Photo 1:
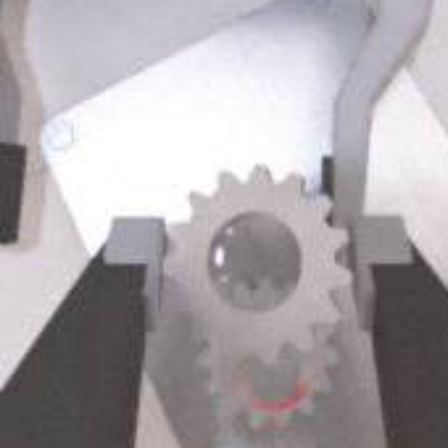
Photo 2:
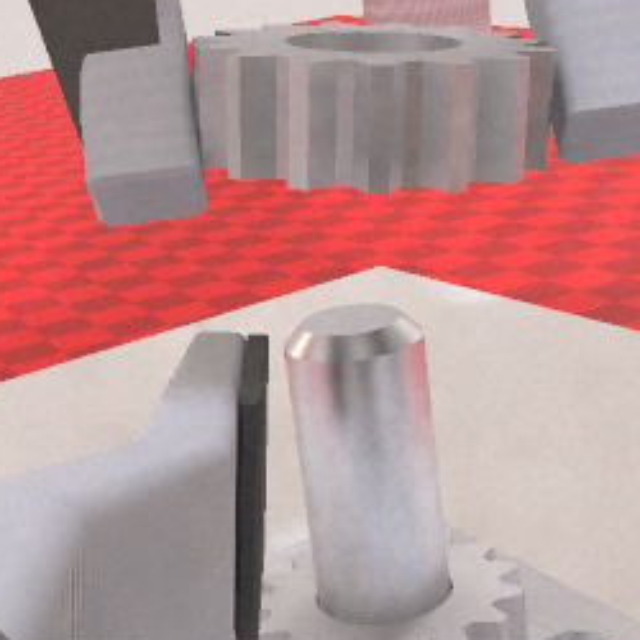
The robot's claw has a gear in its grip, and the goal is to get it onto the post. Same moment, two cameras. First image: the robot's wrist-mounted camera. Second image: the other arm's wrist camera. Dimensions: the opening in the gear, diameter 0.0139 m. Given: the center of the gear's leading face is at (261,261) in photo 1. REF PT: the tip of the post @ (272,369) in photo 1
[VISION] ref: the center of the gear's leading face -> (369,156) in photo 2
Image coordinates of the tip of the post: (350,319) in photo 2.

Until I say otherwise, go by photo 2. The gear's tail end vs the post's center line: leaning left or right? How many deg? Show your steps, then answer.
Leading end at (369,156)
10 mm back along its center line: (373,27)
If it were straight, that would be at (355,28)
The difference has a component of 17.9 px right
At about 13.0 px/mm, that's 17.9 / 13.0 = 1.4 mm
Its tail end leans asin(1.4 / 10) = 8° that way, so its leading end points left
=> 8° right
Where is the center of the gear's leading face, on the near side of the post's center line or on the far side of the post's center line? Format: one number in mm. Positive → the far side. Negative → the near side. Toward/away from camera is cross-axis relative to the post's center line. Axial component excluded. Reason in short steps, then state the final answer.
Leading end at (369,156), post at (350,319)
Gap along the axis ≈ 18.6 mm
Pushed straight on, it lands at (394,375)
Its miss has a component of 61.0 px to the near side
Scale that way ≈ 3.51 px/mm
Offset = 61.0 / 3.51 = 17.4 mm
=> -17.4
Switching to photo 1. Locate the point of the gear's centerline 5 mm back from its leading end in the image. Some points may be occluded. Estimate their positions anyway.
(257,261)
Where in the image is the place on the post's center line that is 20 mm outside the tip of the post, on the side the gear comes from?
(277,387)
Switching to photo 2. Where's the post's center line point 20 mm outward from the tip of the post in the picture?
(325,108)
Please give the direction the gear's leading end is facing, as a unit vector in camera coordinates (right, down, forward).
[-0.01, 0.94, 0.34]
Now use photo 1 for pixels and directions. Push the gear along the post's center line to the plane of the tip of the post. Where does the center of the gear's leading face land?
(259,259)
